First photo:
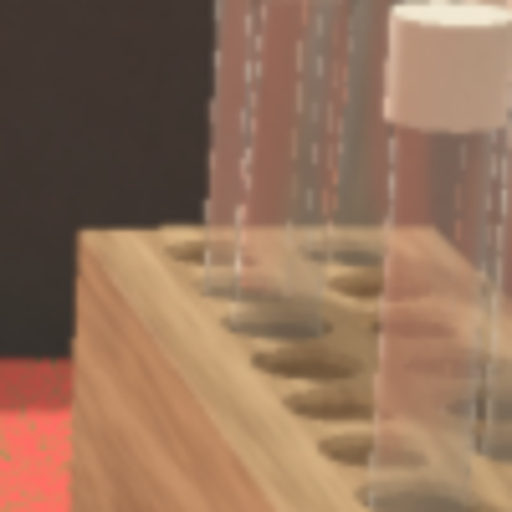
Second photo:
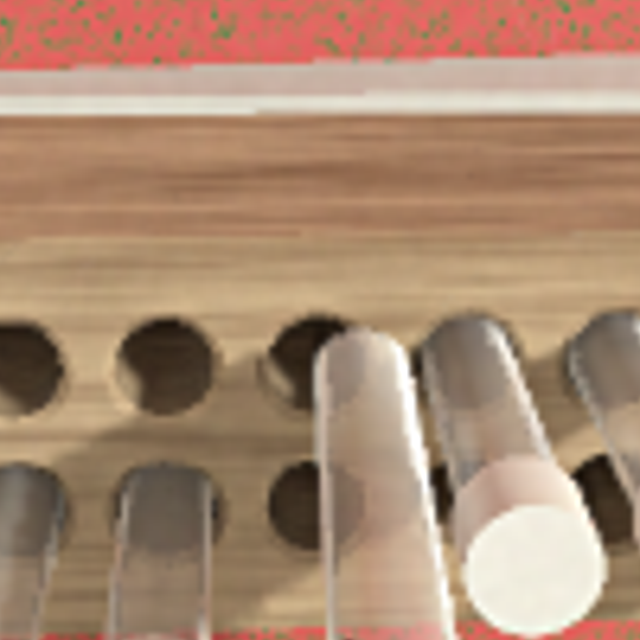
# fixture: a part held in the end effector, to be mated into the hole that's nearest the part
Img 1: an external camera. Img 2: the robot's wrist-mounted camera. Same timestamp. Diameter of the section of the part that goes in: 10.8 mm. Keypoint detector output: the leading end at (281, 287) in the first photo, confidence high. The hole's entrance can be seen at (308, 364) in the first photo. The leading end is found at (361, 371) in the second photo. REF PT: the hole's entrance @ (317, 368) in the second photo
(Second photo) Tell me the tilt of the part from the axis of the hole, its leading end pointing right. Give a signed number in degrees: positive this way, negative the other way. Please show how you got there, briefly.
Leading end at (361, 371)
50 mm back along its center line: (385, 586)
If it were straight, that would be at (396, 569)
The difference has a component of 13.3 px left
At about 11.3 px/mm, that's 13.3 / 11.3 = 1.2 mm
Its tail end leans asin(1.2 / 50) = 1° that way, so its leading end points right
Answer: 1
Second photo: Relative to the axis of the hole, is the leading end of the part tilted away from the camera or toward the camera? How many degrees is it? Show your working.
If it were straight, the part would be seen about 21° from end-on
It's seen about 22° from end-on
Its tail end leans 22 - 21 = 1° away from the camera, so its leading end points toward the camera
Answer: toward, 1°
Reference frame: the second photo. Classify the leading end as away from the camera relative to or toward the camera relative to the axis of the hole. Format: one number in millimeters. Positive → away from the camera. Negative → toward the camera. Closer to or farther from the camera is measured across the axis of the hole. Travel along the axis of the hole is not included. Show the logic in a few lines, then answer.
The second photo: leading end at (361, 371), hole at (317, 368)
The first photo: leading end at (281, 287), hole at (308, 364)
Let g be the gap along the axis, d the offset away from the second photo's camera, and s the offset to the right in the second photo
s ≈ 5.0 mm
In the second photo it looks 0.9 mm out along the axis: 0.35 g + 0.94 d - 0.03 s = 0.9
In the first photo it looks 9.1 mm out along the axis: 0.96 g + 0.1 d + 0.25 s = 9.1
Solving: g = 8.4 mm, d = -2.0 mm
Answer: -2.0
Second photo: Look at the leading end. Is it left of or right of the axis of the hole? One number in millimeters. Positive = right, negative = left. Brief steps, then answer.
Leading end at (361, 371), hole at (317, 368)
Gap along the axis ≈ 8.4 mm
Pushed straight in, it lands at (357, 345)
Its miss has a component of 43.0 px right
Scale that way ≈ 8.57 px/mm
Offset = 43.0 / 8.57 = 5.0 mm
Answer: 5.0
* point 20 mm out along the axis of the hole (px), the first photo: (318, 203)
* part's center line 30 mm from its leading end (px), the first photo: (304, 45)
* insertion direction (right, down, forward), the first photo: [-0.02, 0.95, 0.31]
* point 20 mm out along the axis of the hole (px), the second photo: (324, 434)
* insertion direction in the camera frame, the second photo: [-0.07, -0.23, 0.97]
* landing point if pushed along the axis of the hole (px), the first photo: (277, 353)
